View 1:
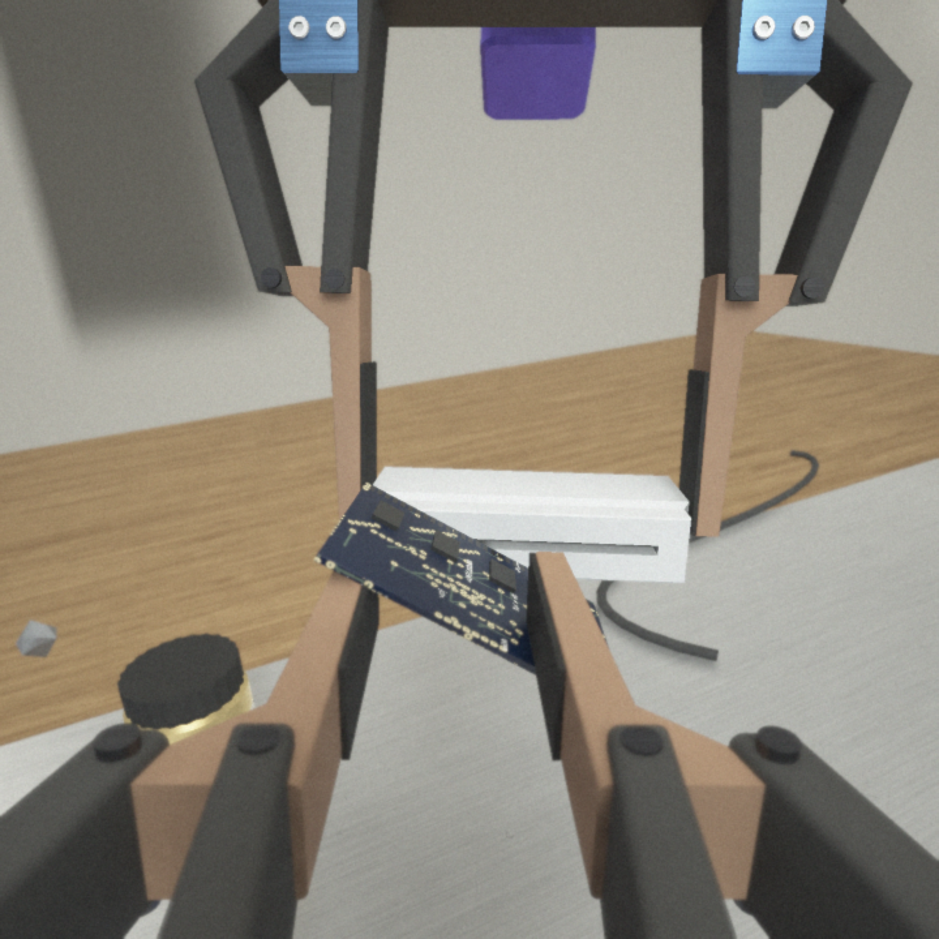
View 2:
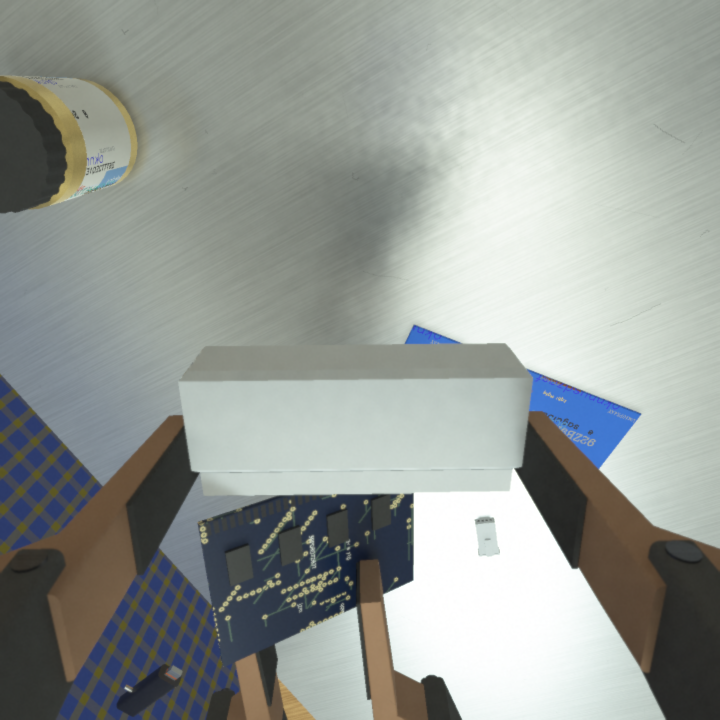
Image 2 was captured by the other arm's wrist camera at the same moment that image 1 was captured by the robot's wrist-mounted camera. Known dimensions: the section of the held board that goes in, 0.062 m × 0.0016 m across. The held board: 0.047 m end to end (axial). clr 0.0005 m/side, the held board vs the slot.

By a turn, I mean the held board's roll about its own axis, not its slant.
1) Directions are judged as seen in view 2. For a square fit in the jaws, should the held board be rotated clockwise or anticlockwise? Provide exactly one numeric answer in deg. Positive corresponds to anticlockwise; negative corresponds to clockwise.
-27.9
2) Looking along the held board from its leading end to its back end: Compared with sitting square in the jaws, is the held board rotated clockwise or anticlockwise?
anticlockwise
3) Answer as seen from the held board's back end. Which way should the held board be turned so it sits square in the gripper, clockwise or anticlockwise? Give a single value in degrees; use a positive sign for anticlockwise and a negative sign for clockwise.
+27.9
